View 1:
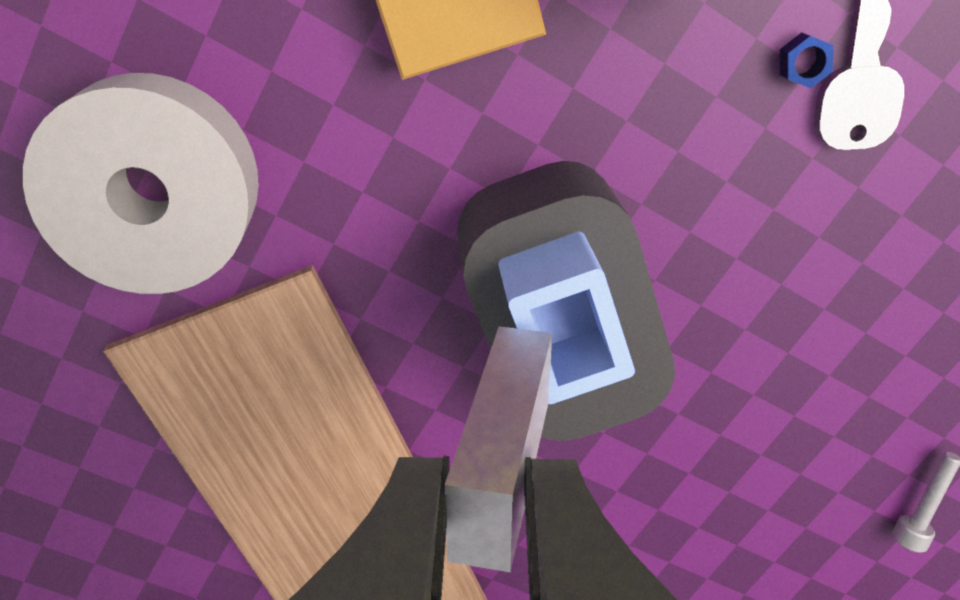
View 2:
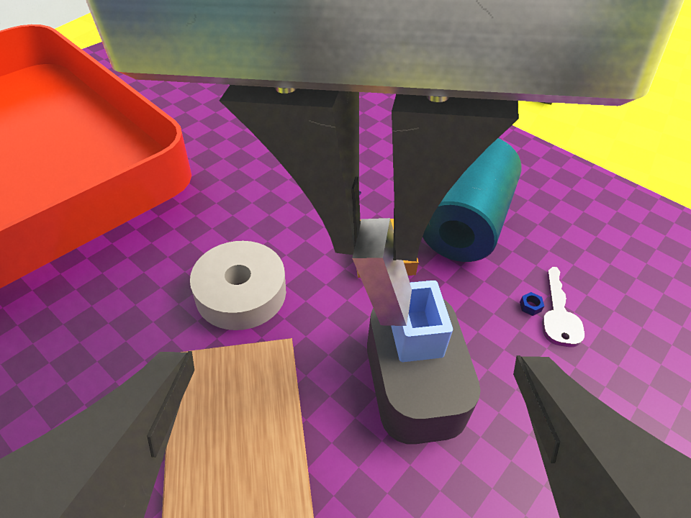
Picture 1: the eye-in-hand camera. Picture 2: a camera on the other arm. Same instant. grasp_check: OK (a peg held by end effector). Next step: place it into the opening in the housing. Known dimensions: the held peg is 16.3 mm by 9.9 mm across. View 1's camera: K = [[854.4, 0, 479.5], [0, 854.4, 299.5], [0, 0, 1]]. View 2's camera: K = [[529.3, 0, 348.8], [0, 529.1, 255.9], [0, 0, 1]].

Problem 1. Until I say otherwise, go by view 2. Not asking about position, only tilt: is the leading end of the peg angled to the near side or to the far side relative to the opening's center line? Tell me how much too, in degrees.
far side, 7°
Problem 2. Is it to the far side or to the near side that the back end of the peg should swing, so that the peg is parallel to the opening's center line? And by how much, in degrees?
far side, 7°
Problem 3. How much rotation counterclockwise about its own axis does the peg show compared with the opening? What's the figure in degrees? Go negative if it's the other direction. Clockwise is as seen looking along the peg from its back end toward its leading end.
-20
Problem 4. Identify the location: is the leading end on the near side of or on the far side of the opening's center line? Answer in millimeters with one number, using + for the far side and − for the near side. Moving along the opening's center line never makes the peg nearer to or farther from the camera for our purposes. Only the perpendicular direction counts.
-4.4
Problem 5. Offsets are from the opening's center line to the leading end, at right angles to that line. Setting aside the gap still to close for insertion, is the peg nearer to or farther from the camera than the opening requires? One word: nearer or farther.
nearer
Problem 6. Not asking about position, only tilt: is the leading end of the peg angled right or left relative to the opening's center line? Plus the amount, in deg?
right, 16°
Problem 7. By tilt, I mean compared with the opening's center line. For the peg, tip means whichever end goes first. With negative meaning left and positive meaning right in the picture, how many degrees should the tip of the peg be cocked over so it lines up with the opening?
-16°
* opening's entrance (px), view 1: [573, 339]
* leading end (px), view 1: [524, 365]
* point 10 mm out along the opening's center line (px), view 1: [583, 365]
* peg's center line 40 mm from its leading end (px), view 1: [480, 521]
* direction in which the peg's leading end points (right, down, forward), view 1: [0.21, -0.52, 0.83]
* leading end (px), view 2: [396, 306]
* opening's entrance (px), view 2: [421, 307]
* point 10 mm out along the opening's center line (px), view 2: [425, 291]
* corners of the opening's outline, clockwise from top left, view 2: [401, 290], [430, 287], [442, 325], [412, 328]
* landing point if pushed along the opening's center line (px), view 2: [395, 310]
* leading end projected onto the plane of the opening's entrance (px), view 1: [522, 358]
